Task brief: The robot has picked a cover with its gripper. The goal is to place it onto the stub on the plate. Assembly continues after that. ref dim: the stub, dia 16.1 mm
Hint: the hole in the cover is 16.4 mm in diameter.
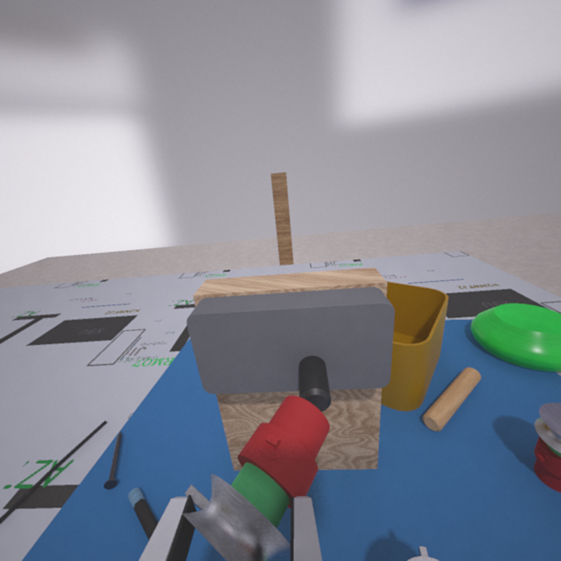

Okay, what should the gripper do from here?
Tilt the cover's rear end 32° right and 14° toward the camera, pivoting on its leading end. Shift the cover 4.4 mm right and 5.2 mm away from the camera. Then guide it straight on.

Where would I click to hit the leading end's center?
(306, 413)

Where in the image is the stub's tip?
(315, 404)

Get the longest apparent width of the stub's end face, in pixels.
24 px

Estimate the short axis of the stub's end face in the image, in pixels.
18 px

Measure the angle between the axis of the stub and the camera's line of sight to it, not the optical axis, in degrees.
46°

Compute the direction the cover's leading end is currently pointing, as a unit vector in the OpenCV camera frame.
[0.55, -0.53, 0.65]

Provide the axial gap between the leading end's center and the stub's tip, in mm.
10.3 mm

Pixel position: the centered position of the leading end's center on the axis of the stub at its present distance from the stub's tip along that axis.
(316, 421)

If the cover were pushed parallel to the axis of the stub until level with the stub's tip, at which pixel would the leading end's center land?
(305, 396)
